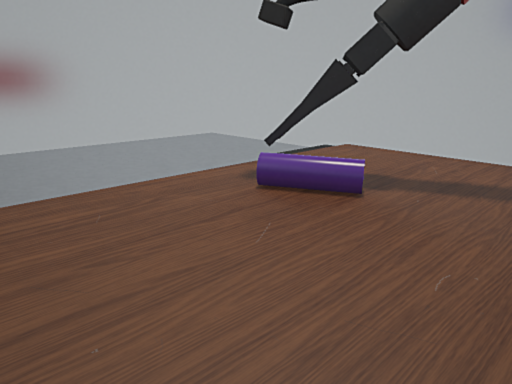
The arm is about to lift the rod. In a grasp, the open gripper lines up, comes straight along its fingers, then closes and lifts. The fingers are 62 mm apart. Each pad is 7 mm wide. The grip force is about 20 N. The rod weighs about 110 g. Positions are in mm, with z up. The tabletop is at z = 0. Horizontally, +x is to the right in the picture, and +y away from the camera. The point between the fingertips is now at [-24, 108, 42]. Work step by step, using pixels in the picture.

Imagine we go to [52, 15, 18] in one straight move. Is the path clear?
Path of the gripper's tip: [272, 139] to [343, 175]
Height above the table: 42 mm to 18 mm
After 42 mm, a finger hits the rod at [292, 158].
Answer: No.
